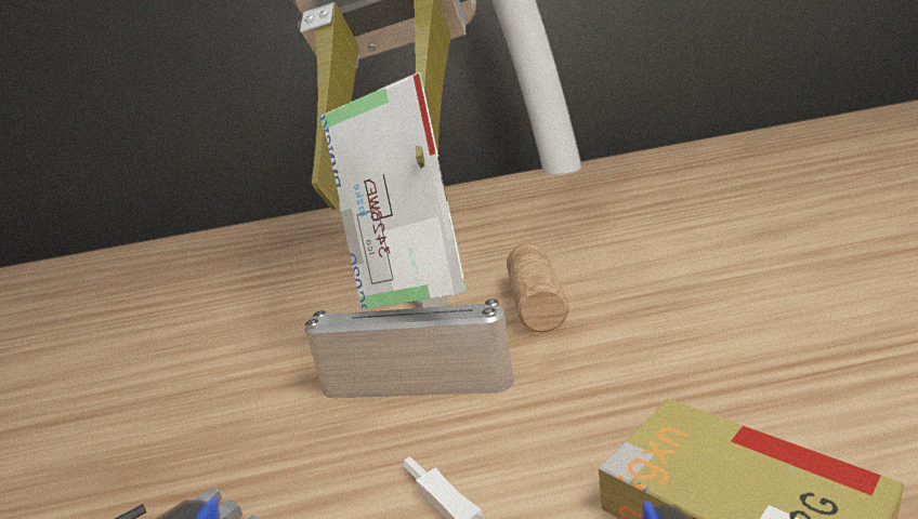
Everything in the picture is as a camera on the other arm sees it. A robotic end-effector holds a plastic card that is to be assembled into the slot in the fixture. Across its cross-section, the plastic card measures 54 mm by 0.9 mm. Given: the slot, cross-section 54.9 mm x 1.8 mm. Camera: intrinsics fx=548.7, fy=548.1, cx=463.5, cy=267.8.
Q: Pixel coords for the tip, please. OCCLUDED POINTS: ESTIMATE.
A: (411, 301)
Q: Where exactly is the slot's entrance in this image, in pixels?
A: (410, 314)
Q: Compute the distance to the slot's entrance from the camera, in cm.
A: 23.8 cm
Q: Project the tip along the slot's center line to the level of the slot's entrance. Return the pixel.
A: (415, 321)
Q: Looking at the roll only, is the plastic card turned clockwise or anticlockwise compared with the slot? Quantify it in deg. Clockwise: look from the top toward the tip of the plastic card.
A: 18° clockwise
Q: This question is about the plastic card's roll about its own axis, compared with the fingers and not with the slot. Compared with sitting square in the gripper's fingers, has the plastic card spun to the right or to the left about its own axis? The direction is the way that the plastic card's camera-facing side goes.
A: Left
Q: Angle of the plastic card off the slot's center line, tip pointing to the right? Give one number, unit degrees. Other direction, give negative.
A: 0
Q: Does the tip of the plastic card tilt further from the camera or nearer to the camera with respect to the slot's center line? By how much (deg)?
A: 20° nearer
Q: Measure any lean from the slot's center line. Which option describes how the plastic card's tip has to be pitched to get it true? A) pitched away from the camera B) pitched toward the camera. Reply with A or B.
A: A
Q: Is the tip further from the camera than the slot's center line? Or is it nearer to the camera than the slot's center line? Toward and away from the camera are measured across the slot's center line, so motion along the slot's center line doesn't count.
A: Nearer
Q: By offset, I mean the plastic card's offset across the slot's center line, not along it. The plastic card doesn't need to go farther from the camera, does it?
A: Yes, it does.
